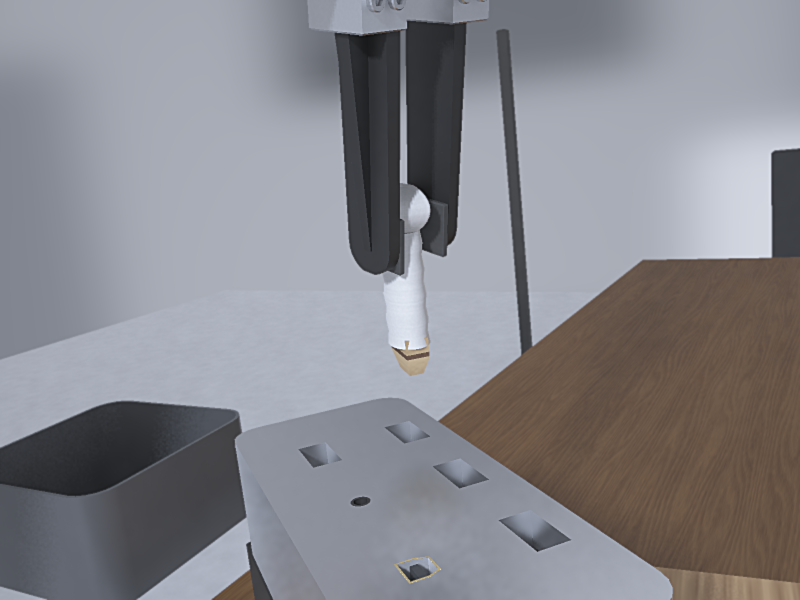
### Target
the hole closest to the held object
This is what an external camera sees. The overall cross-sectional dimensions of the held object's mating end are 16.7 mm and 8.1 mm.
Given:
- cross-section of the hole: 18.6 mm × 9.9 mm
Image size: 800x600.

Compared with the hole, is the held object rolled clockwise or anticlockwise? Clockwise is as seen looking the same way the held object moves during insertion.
clockwise
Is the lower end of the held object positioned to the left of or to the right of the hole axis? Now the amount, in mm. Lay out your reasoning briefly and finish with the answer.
Leading end at [411, 370], hole at [406, 431]
Gap along the axis ≈ 21.7 mm
Pushed straight in, it lands at [418, 428]
Its miss has a component of 11.5 px to the right
Scale that way ≈ 2.82 px/mm
Offset = 11.5 / 2.82 = 4.1 mm
So: right, 4.1 mm
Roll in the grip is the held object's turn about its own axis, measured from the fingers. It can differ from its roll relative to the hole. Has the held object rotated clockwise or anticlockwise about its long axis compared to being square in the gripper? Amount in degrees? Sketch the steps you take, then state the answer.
Across its leading end, its midline runs from [405, 371] to [418, 369]
Square in the fingers, that would run from [406, 372] to [416, 368]
So it's rolled about 26° clockwise
So: clockwise, 26 degrees
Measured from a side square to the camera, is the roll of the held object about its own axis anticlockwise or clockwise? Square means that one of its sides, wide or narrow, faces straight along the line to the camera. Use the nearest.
anticlockwise
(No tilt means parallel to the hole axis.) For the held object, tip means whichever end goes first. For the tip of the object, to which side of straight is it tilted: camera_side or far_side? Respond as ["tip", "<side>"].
["tip", "far_side"]
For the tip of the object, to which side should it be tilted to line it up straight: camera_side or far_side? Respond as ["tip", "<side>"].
["tip", "camera_side"]
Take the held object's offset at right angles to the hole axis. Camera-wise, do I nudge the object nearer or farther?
nearer
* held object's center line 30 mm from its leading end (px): [404, 287]
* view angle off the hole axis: 69 degrees
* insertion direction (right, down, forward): [0.11, 0.97, 0.20]
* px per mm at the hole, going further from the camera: 1.0
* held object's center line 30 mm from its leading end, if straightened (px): [402, 286]
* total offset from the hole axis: 4.5 mm
